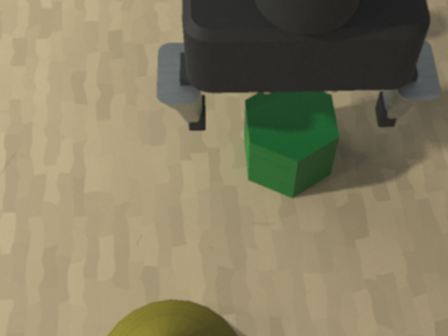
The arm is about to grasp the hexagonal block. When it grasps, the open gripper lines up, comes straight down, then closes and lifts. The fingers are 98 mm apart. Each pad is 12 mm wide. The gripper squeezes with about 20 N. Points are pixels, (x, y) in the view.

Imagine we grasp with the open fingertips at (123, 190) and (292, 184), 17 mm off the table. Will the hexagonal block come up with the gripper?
No.
